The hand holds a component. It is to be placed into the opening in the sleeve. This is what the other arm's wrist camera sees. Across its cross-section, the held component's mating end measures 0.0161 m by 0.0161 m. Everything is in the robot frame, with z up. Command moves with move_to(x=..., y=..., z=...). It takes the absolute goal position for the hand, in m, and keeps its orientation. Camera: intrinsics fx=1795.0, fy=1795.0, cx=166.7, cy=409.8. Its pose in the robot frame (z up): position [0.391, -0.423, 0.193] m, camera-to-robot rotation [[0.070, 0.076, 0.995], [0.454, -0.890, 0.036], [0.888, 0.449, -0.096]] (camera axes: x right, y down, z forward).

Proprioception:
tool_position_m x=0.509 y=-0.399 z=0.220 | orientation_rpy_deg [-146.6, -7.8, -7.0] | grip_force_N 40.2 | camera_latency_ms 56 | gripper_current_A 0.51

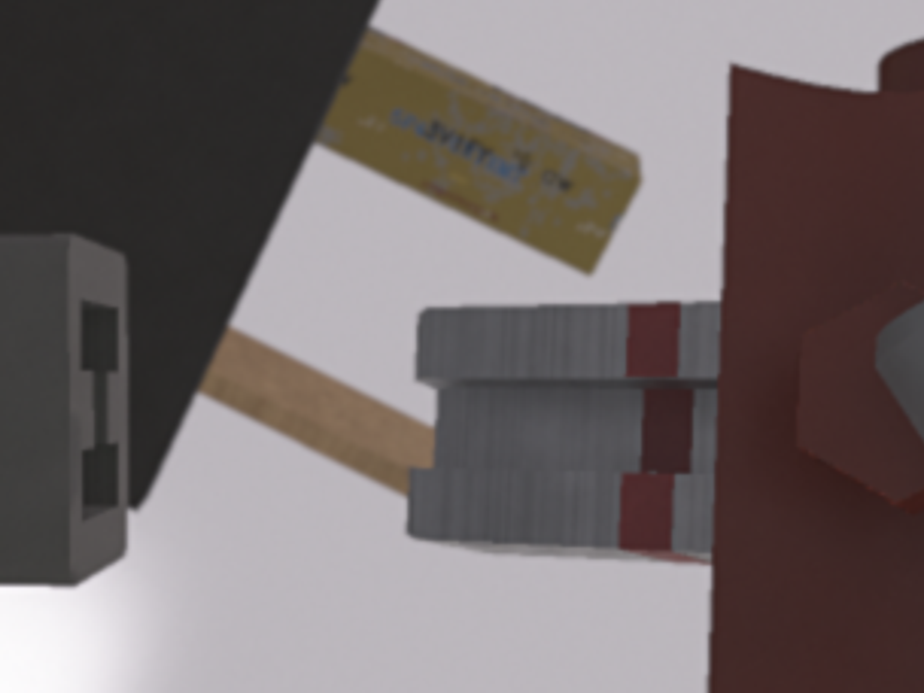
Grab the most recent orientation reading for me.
[-146.6, -7.8, -7.0]
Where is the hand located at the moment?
x=0.509 y=-0.399 z=0.220
